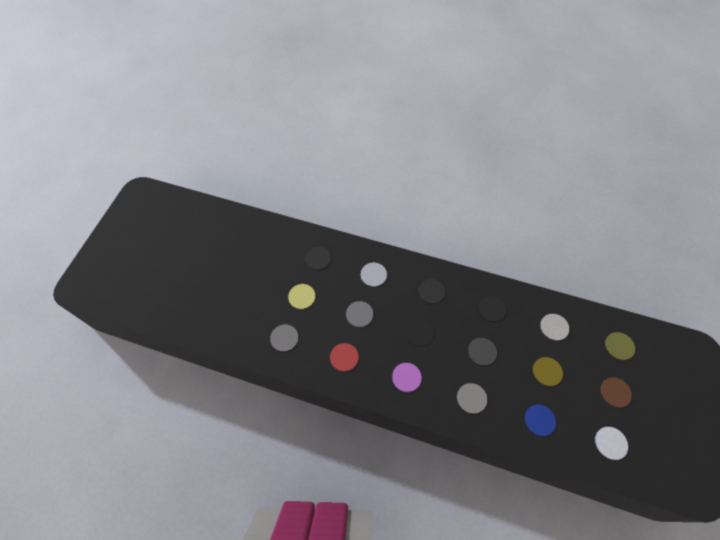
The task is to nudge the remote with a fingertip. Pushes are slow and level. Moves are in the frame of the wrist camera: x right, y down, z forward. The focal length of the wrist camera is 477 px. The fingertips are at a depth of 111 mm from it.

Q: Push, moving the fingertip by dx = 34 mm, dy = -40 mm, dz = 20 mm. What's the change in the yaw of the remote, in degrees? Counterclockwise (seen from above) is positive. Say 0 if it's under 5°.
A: 22

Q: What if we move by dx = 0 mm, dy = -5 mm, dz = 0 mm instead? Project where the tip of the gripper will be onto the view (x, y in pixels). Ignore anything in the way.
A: [315, 509]

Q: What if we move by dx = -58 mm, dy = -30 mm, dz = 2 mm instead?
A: [73, 400]

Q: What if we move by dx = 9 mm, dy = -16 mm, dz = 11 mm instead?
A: [354, 444]
